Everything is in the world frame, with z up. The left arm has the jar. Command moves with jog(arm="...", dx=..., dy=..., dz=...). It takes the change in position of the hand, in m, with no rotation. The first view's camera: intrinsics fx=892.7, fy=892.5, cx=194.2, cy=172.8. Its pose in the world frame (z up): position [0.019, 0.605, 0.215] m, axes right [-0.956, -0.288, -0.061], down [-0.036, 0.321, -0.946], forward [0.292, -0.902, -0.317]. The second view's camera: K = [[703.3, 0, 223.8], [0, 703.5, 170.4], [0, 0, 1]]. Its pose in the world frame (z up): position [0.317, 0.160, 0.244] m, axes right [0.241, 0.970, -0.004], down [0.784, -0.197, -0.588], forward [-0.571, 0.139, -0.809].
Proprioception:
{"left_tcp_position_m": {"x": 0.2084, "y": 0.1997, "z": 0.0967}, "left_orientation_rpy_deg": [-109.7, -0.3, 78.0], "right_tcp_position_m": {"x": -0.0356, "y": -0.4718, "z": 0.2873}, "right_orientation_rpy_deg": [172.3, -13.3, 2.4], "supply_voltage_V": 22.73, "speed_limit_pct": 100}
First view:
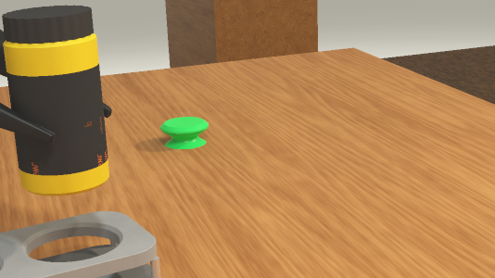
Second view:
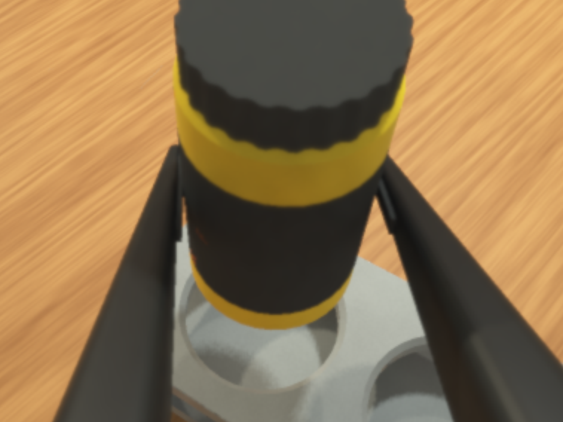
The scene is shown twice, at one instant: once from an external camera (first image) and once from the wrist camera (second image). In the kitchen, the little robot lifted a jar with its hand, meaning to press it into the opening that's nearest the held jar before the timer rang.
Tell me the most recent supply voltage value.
22.73 V
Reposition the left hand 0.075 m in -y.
jog(arm="left", dx=0.0000, dy=-0.0750, dz=0.0000)
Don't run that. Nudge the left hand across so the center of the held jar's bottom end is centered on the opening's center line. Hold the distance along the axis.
jog(arm="left", dx=0.0005, dy=-0.0013, dz=0.0000)
